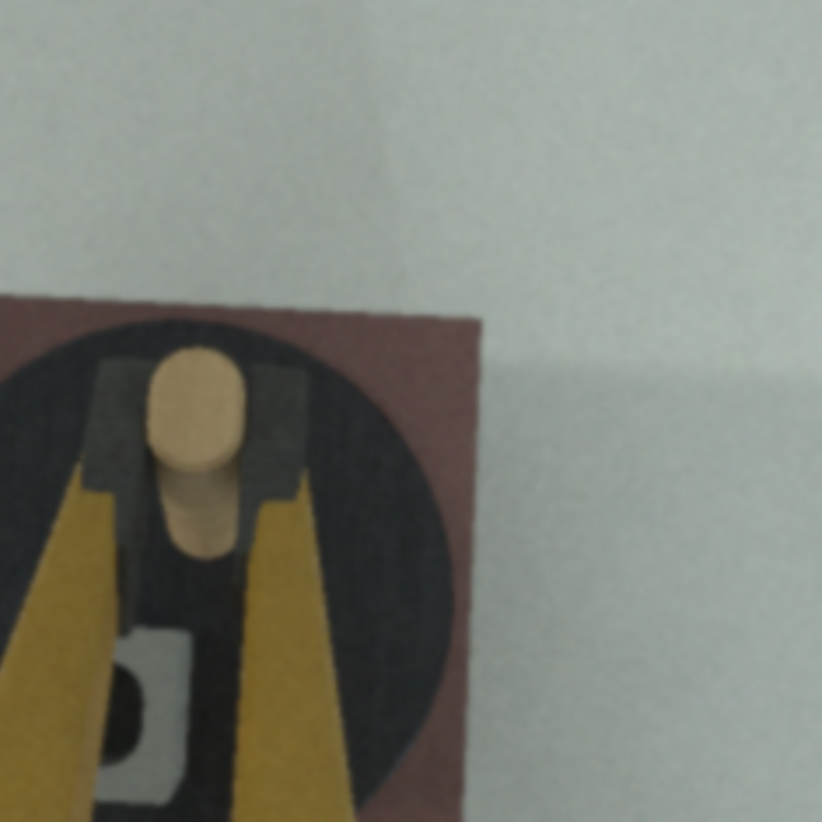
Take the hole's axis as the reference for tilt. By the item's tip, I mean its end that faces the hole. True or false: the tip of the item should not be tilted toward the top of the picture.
False

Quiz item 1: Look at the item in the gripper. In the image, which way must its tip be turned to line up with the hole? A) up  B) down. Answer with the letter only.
A

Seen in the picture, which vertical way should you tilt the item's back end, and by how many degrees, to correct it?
Down, 8°

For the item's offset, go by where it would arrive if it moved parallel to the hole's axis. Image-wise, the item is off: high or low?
High

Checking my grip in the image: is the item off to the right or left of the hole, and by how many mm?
Right, 15 mm
